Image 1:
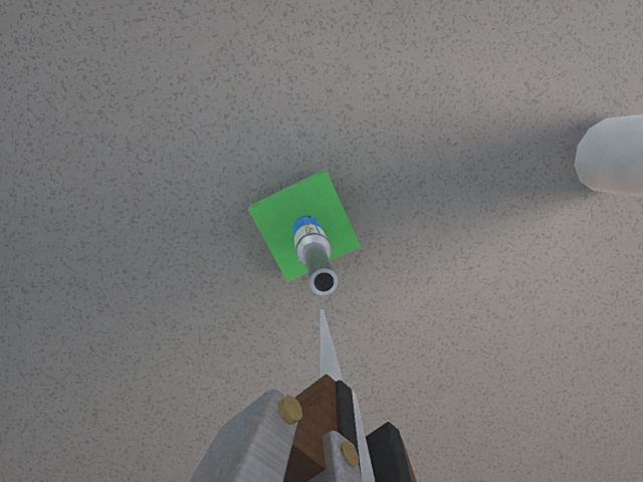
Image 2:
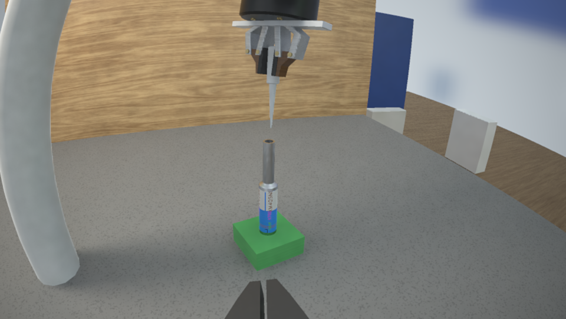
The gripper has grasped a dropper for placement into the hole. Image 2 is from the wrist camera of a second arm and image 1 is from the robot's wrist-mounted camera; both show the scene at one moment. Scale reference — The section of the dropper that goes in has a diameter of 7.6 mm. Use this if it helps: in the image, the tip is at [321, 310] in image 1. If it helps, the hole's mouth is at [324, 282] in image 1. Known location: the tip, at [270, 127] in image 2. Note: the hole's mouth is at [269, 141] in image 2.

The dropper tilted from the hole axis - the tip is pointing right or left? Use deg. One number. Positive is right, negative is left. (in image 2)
-1

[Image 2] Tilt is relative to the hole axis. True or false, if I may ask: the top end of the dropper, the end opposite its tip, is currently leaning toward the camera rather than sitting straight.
False

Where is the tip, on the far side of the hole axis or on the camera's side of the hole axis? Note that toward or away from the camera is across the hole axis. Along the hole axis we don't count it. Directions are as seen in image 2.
far side

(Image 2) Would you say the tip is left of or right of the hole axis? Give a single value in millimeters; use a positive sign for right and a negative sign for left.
+2

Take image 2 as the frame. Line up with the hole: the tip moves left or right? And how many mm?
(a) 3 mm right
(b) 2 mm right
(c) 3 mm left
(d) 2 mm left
d

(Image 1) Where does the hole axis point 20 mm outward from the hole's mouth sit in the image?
[330, 301]

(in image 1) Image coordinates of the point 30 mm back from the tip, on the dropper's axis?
[329, 362]

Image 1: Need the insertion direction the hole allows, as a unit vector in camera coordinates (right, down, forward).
[-0.11, -0.24, 0.96]

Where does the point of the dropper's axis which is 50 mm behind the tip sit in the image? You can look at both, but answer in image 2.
[273, 78]

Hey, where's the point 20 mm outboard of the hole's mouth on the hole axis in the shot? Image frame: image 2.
[269, 122]

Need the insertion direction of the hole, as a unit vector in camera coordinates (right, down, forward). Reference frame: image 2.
[-0.03, 0.91, 0.41]

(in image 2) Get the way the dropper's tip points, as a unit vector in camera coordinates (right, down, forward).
[-0.05, 0.96, 0.28]

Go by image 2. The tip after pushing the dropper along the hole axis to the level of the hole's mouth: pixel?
[270, 138]

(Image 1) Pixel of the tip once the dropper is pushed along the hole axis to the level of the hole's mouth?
[318, 299]

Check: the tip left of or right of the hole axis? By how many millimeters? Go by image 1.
left, 4 mm
